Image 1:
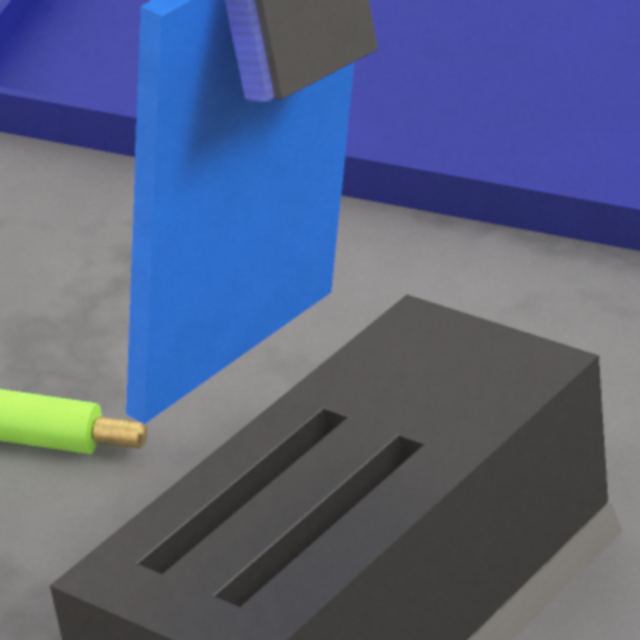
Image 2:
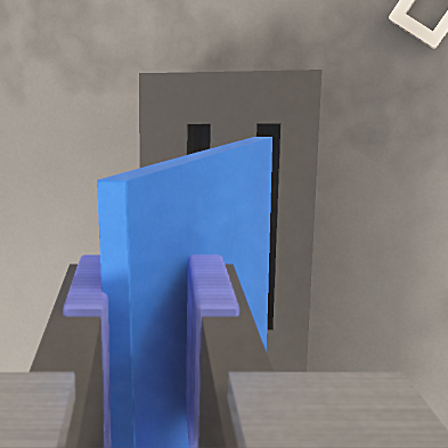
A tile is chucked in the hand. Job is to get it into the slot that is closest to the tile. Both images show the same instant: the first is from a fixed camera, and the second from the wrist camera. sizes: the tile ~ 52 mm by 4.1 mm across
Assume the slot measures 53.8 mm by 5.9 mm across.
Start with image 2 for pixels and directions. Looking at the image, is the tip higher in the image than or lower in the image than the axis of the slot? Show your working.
Tip at (260, 255), slot at (265, 230)
Gap along the axis ≈ 28.5 mm
Pushed straight in, it lands at (265, 238)
Its miss has a component of 8.3 px down in the image
Scale that way ≈ 3.82 px/mm
Offset = 8.3 / 3.82 = 2.2 mm
Answer: lower
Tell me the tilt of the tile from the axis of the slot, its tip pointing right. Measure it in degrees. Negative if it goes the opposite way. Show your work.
Tip at (260, 255)
50 mm back along its center line: (190, 315)
If it were straight, that would be at (247, 301)
The difference has a component of 57.9 px left
At about 6.01 px/mm, that's 57.9 / 6.01 = 9.6 mm
Its back end leans asin(9.6 / 50) = 11° that way, so its tip points right
Answer: +11
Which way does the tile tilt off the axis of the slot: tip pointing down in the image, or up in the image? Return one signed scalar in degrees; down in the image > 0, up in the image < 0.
-4
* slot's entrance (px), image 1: (246, 487)
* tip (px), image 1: (232, 352)
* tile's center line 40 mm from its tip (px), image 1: (245, 162)
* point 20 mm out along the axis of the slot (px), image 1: (231, 397)
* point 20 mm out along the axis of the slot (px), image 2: (262, 240)
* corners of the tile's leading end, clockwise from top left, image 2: (254, 136), (272, 136), (266, 363), (249, 361)
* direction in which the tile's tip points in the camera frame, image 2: [0.36, -0.31, 0.88]
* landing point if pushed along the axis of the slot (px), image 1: (253, 481)
